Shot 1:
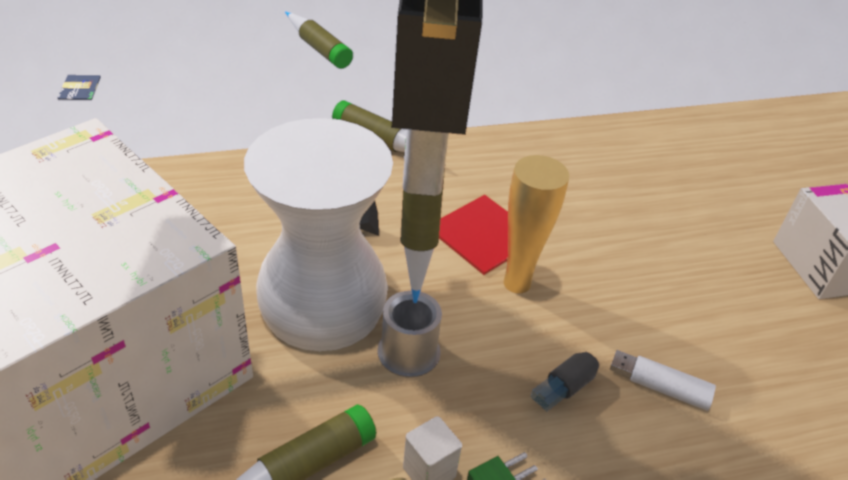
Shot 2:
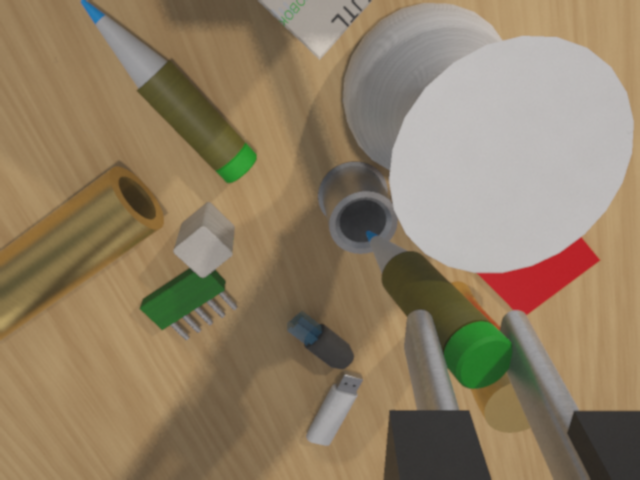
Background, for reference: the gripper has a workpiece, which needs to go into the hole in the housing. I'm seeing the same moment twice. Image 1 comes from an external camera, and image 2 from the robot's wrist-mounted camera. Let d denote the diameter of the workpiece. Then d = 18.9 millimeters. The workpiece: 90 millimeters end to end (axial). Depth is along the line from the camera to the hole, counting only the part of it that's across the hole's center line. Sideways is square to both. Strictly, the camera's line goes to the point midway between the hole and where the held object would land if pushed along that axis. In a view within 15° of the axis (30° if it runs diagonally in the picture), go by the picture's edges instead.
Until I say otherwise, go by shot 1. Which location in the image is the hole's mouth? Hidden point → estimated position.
(412, 312)

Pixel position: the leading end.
(415, 301)

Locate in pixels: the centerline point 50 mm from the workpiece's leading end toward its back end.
(421, 216)

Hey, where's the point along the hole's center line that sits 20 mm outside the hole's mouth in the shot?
(415, 285)

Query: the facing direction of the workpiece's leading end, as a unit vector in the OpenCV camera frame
[-0.06, 0.85, 0.52]

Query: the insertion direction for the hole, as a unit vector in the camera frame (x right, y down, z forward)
[-0.07, 0.73, 0.68]

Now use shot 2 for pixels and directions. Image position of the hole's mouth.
(363, 223)

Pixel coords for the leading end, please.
(368, 232)

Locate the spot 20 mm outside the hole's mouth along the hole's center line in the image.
(371, 245)

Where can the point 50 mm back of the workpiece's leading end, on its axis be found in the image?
(422, 292)

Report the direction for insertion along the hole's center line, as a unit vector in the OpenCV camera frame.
[-0.09, -0.46, 0.88]

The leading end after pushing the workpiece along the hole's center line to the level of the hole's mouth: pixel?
(365, 225)

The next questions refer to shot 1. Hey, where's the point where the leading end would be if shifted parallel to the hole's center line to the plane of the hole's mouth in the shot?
(414, 311)

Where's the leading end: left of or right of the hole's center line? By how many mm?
Right, 0.9 mm

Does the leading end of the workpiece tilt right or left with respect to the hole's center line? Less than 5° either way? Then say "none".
none

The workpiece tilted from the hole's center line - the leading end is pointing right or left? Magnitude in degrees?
Right, 1°

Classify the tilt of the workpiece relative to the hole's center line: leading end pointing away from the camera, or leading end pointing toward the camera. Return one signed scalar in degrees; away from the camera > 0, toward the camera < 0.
-12

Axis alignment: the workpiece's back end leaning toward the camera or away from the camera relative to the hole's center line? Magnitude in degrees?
Away, 12°
